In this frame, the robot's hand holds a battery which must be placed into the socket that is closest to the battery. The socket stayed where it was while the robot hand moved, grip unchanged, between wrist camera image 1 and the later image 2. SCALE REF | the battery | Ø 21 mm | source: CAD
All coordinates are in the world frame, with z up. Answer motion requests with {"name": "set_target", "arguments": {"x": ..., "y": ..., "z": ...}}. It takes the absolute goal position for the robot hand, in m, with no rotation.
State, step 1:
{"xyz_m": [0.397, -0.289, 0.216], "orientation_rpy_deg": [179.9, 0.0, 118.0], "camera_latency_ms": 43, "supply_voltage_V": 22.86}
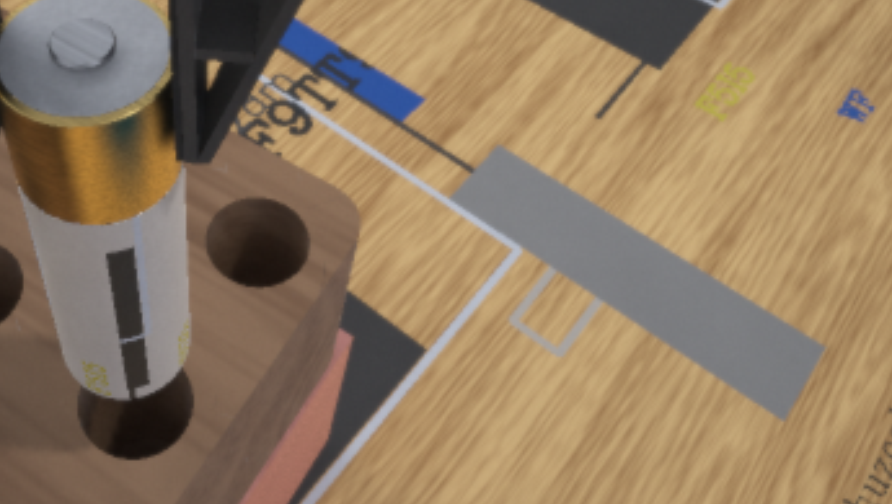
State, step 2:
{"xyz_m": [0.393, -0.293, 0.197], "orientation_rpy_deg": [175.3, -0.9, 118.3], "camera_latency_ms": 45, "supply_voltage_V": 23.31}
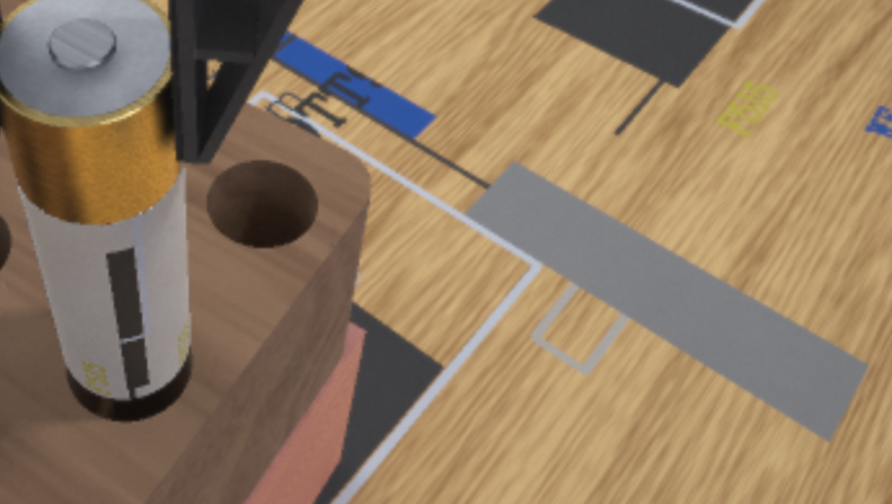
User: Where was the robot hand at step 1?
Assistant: [0.397, -0.289, 0.216]

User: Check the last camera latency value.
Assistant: 45 ms

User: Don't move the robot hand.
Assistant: {"name": "set_target", "arguments": {"x": 0.393, "y": -0.293, "z": 0.197}}
